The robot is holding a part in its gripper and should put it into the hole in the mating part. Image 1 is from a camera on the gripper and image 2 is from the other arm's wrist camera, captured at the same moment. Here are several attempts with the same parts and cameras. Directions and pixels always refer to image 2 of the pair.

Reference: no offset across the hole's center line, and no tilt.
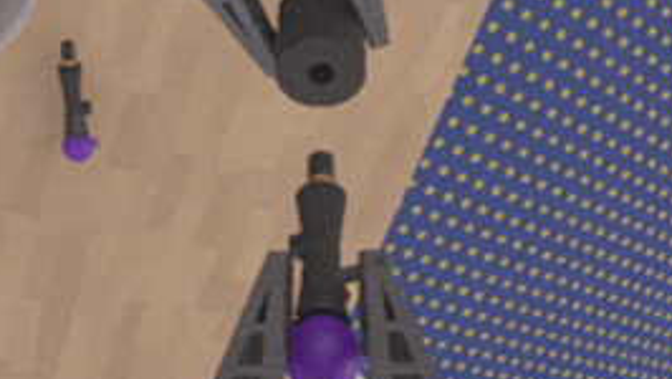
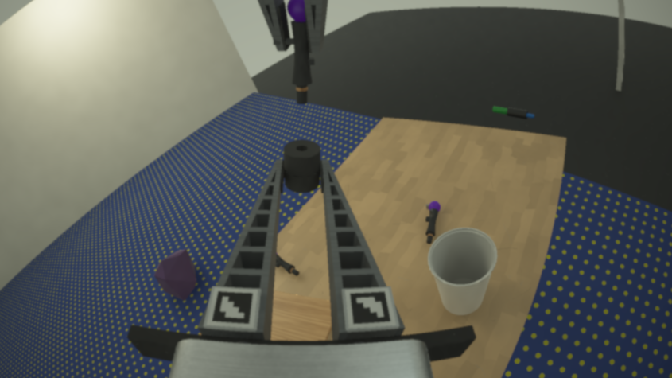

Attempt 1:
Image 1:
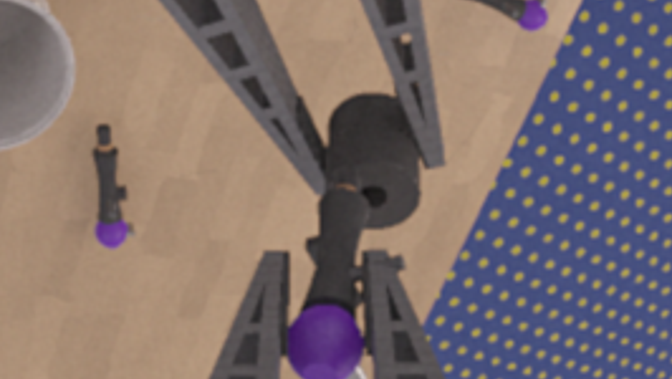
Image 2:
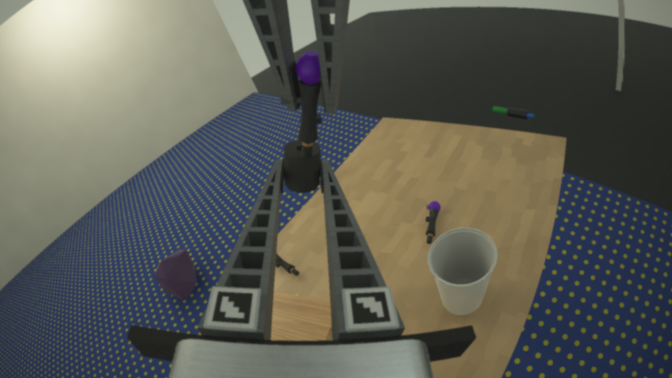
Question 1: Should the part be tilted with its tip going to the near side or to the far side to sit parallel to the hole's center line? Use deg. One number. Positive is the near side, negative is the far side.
6.4

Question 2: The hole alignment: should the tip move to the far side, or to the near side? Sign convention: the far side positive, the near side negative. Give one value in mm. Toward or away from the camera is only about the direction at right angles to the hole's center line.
8.1

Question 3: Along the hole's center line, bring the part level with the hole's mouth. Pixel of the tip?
(307, 155)

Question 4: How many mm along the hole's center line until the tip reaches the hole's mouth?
0.5 mm

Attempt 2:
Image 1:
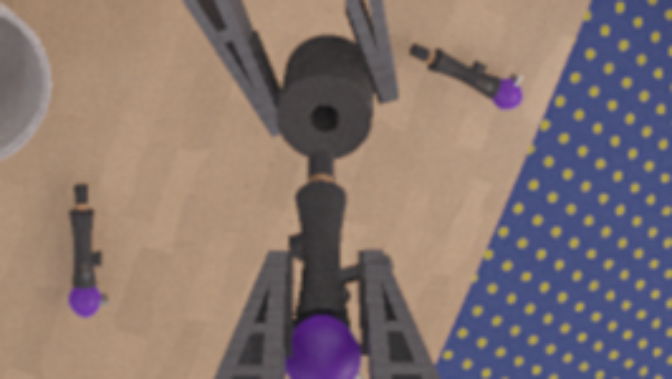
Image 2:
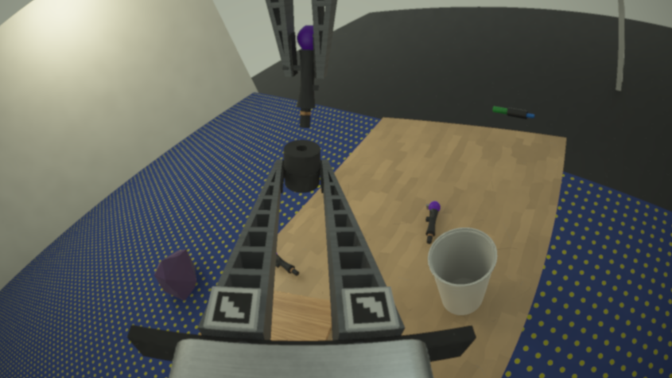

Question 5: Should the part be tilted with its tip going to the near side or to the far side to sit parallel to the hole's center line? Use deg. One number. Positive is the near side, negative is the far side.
-16.7

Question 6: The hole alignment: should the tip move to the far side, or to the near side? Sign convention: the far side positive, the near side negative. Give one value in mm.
-3.7

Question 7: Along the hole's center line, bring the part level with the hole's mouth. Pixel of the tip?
(304, 144)

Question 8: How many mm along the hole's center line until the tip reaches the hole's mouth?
11.0 mm

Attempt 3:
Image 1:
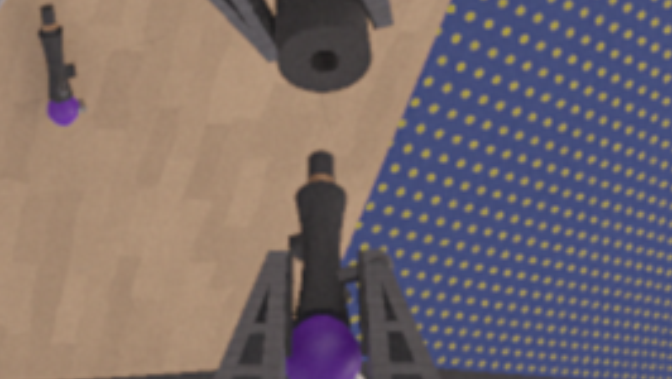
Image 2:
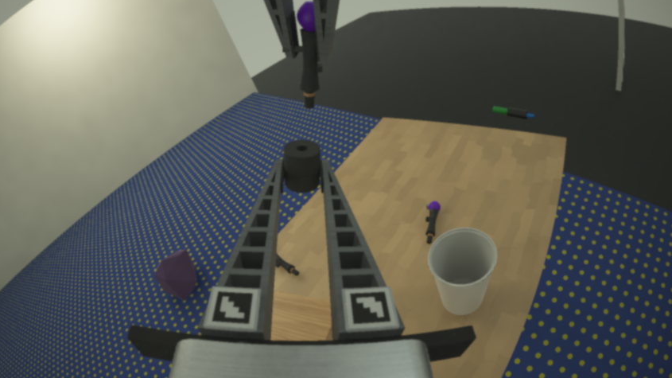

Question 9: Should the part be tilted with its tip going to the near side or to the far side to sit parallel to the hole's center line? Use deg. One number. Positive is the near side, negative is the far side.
5.9

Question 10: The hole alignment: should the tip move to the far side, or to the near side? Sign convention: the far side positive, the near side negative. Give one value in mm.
-4.4

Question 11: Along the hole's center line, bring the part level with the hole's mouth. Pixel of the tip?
(308, 144)

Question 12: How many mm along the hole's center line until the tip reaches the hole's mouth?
23.1 mm

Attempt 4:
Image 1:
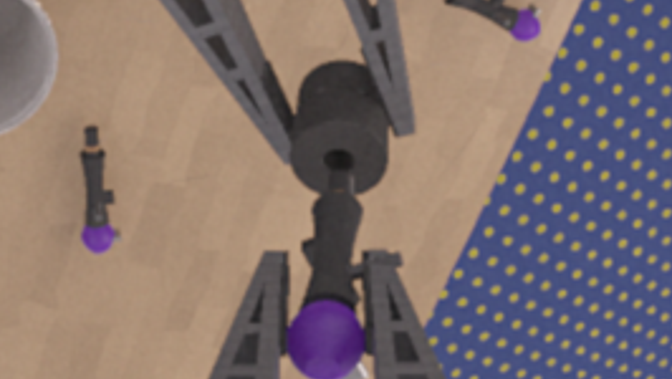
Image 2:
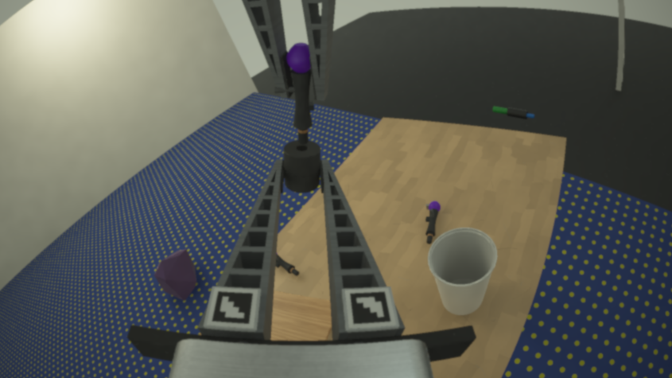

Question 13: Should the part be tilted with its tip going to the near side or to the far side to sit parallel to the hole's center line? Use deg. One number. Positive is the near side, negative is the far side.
5.1

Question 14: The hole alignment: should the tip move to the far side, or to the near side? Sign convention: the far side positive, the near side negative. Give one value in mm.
-3.2

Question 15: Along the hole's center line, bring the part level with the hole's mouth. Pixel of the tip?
(303, 145)

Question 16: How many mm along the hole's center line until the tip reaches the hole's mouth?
2.3 mm

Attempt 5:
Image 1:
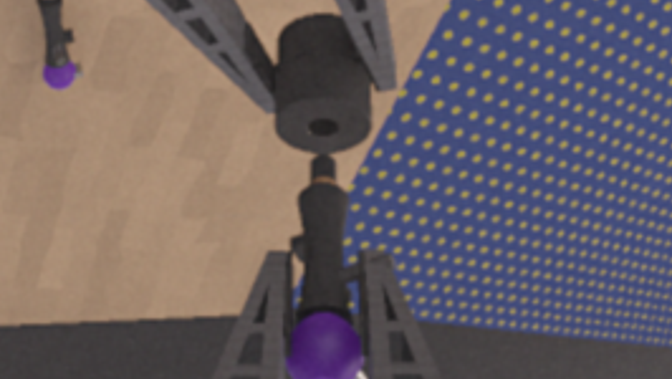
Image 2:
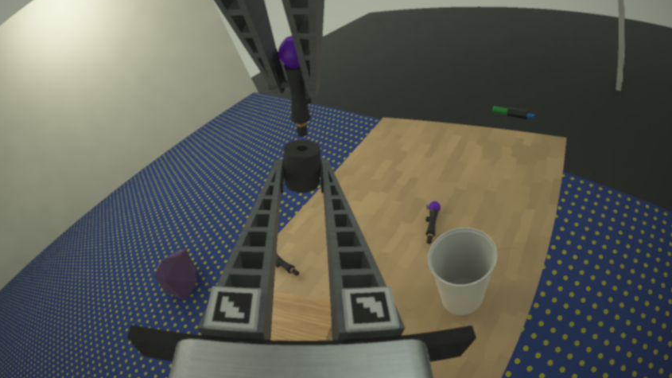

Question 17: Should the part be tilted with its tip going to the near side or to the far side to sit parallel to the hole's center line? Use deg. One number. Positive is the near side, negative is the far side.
13.5

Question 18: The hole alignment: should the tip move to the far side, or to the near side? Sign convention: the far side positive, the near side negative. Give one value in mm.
-0.4

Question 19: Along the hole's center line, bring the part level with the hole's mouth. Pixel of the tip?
(302, 147)

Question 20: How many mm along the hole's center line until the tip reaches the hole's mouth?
8.7 mm
